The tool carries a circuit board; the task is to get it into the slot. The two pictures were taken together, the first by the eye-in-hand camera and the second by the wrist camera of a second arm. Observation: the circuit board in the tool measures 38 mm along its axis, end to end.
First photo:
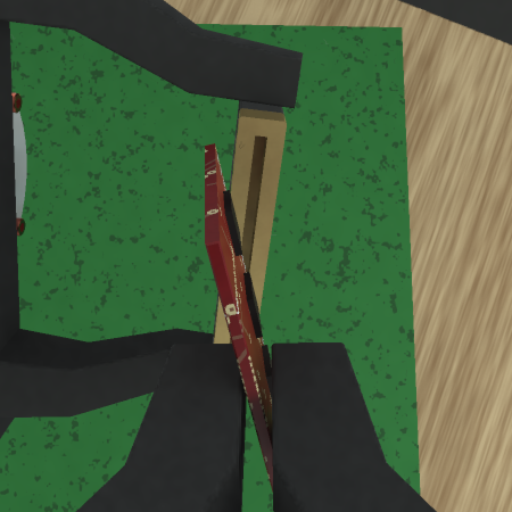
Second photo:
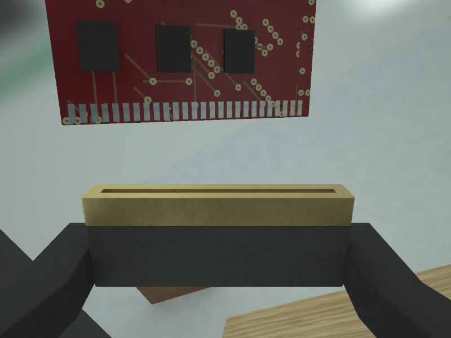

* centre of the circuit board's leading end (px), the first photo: (246, 290)
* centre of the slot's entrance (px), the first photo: (244, 268)
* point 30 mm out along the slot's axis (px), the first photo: (244, 351)
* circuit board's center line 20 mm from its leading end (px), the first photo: (254, 355)
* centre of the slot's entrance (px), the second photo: (218, 190)
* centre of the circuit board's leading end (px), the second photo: (199, 120)
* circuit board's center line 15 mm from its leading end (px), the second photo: (197, 47)
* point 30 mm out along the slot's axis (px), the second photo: (217, 56)
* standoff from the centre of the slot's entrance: 17 mm
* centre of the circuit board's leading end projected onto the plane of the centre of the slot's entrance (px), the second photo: (201, 190)
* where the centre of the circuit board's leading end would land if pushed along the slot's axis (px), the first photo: (246, 250)
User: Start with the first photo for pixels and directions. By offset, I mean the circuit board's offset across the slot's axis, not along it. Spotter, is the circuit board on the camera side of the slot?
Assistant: Yes
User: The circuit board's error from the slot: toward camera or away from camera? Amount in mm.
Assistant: Toward camera, 4 mm.
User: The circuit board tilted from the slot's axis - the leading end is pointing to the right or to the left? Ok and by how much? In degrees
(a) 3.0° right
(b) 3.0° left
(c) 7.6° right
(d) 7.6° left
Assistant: b
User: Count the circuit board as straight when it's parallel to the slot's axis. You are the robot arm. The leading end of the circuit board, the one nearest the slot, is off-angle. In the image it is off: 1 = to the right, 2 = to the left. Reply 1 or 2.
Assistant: 2
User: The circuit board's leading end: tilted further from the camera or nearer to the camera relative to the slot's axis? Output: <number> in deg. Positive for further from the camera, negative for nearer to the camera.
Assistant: -0.3
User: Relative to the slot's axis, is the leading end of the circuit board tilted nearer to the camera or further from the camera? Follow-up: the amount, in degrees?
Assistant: 0.3° nearer
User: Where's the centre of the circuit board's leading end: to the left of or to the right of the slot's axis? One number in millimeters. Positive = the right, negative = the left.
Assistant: 0
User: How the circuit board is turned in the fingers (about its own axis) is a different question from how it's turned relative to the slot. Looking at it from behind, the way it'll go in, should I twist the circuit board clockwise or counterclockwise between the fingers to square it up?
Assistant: clockwise
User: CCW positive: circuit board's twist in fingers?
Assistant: +10.7°
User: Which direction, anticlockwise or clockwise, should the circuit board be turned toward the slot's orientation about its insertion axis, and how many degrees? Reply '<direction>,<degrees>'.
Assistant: clockwise,18.9
